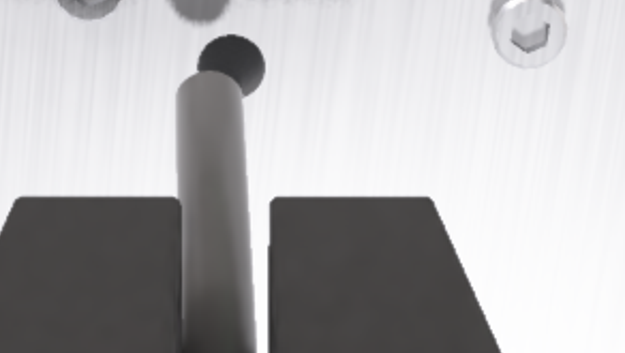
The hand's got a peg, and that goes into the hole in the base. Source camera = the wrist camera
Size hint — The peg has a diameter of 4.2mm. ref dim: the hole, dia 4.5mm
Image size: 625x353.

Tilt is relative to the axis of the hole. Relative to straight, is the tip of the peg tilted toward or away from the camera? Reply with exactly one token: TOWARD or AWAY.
TOWARD
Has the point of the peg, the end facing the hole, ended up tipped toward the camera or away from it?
Toward the camera
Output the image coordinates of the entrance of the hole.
(231, 67)
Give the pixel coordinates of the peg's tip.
(209, 100)
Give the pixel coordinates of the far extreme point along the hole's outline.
(231, 100)
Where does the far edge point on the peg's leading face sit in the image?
(208, 128)
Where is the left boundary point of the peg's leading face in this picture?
(175, 100)
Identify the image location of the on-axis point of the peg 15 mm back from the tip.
(214, 238)
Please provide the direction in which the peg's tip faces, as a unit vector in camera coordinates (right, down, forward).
[-0.07, -0.57, 0.82]
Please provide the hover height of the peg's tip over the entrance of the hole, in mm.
7.4
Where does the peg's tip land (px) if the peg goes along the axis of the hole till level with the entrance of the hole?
(209, 68)
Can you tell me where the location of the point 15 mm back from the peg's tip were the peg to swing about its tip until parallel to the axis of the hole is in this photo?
(207, 175)
